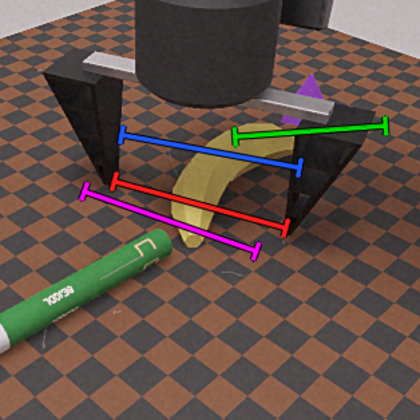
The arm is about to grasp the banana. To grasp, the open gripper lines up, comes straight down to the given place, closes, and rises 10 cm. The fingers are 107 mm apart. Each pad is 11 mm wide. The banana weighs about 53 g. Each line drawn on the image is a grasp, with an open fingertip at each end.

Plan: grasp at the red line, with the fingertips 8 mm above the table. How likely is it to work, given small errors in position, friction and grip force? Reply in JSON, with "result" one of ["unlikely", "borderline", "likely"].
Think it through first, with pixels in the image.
Open fingertips: (114, 181) and (285, 228)
Way in: clear.
The fingers overlap it by 17 mm from their tips.
Width at the pads: 29 mm
Once gripped, the pads press on it about 5° from head-on.
Weight: about 53 g
Center of mass: (225, 168), 35 mm horizontally from the middle of where it's gripped
The pads can hold that.
Answer: {"result": "likely"}
